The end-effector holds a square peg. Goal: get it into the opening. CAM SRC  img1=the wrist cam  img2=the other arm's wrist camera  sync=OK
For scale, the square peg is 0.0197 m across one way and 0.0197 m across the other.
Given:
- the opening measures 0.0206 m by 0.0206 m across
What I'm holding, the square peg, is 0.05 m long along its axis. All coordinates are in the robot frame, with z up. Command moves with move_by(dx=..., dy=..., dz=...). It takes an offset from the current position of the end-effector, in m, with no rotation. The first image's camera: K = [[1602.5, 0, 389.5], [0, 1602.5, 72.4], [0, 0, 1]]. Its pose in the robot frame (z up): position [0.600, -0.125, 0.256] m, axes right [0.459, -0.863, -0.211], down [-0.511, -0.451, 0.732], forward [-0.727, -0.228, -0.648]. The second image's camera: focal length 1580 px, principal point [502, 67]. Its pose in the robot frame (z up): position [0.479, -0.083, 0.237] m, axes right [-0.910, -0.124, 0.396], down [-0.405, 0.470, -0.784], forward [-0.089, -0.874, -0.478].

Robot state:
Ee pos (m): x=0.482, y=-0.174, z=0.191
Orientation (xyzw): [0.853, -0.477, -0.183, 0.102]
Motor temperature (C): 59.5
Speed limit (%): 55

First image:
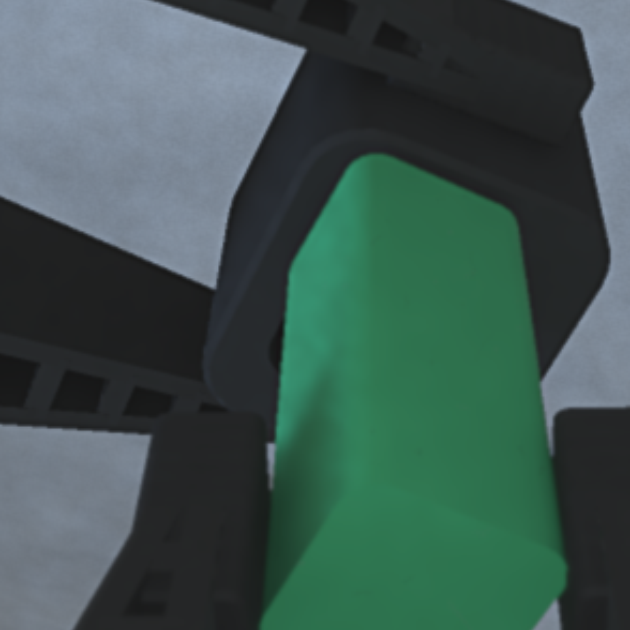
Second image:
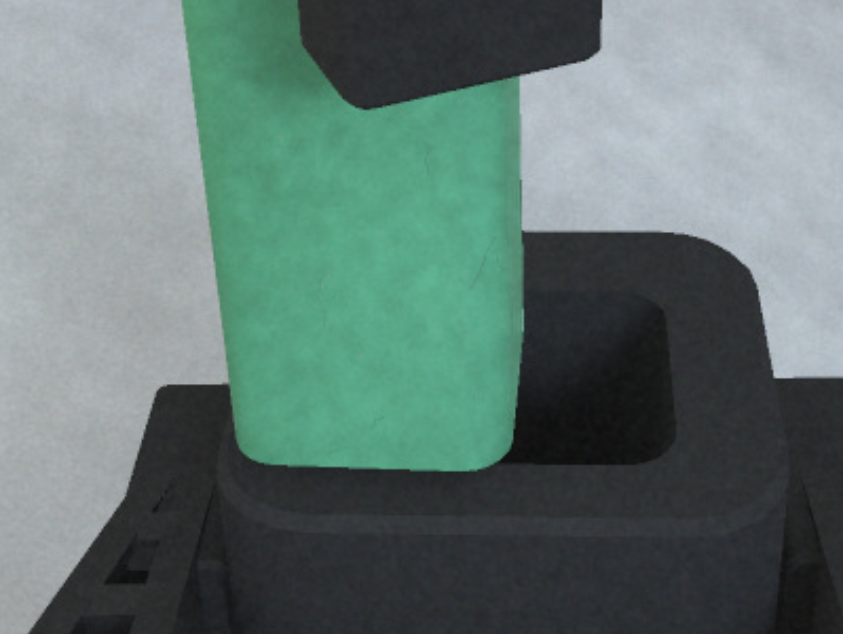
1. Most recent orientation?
[0.853, -0.477, -0.183, 0.102]
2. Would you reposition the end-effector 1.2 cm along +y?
move_by(dx=0.000, dy=0.012, dz=0.000)
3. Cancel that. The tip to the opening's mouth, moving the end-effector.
move_by(dx=-0.010, dy=-0.003, dz=0.003)
